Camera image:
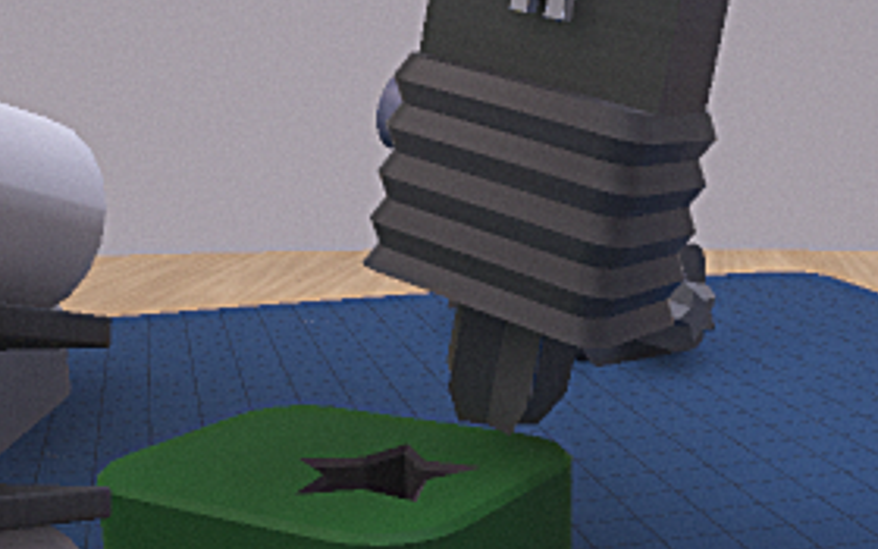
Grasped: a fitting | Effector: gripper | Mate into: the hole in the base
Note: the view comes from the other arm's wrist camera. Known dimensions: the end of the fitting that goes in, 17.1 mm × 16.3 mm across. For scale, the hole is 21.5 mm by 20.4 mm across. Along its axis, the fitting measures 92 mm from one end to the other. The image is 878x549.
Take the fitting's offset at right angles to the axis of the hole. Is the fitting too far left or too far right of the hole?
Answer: right
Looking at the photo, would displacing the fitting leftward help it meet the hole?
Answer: Yes
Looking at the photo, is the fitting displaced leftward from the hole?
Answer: No
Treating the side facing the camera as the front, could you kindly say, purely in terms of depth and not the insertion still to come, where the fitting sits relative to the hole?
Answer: Behind it
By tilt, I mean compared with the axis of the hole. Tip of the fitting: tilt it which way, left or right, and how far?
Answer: 12° to the right
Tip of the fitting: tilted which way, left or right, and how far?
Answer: 12° to the left
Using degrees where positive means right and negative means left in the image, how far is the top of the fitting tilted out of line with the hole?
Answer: 12°
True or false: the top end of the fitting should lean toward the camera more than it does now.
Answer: False
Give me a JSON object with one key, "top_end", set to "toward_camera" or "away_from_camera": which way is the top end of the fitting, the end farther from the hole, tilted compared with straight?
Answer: {"top_end": "toward_camera"}
